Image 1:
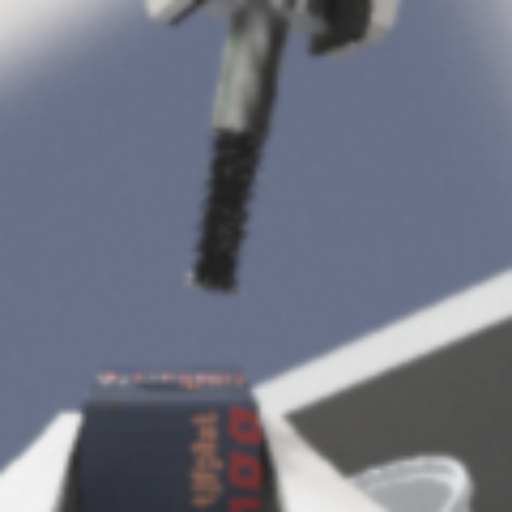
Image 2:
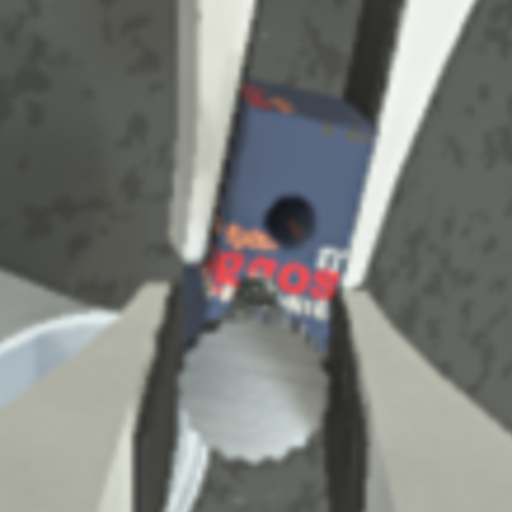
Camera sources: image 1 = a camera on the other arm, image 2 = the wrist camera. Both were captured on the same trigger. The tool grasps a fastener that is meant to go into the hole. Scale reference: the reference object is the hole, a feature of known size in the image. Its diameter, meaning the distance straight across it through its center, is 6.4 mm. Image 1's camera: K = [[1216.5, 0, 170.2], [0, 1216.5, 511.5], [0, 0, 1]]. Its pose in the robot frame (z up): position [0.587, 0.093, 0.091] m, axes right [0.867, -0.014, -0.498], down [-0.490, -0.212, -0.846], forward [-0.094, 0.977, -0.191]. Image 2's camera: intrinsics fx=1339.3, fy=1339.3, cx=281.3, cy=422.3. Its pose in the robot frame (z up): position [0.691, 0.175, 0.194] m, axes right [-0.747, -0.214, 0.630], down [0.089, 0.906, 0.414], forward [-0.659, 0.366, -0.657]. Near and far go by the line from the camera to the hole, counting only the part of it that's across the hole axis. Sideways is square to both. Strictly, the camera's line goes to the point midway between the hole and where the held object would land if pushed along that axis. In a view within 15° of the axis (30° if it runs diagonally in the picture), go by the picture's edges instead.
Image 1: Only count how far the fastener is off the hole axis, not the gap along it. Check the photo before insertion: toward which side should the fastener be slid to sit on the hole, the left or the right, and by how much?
The left, 4 mm

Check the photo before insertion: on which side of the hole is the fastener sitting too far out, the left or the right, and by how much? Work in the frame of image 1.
The right, 4 mm

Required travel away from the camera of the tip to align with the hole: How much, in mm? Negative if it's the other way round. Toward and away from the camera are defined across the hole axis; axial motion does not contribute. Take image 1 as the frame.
-7

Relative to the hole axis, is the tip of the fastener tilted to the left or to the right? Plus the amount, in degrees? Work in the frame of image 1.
left, 9.9°

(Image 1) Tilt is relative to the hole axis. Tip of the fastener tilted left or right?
Left
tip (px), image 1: [211, 290]
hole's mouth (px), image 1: [172, 386]
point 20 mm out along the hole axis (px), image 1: [172, 174]
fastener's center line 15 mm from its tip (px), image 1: [238, 140]
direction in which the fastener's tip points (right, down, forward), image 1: [-0.17, 0.96, 0.21]
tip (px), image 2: [256, 298]
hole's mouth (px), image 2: [290, 221]
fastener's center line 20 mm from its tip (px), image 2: [254, 354]
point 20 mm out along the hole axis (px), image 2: [324, 272]
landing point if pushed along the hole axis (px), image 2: [245, 274]
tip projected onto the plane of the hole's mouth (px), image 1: [211, 378]

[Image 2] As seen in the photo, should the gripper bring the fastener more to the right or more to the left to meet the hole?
It should bring it more to the right.

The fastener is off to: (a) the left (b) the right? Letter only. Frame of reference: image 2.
a
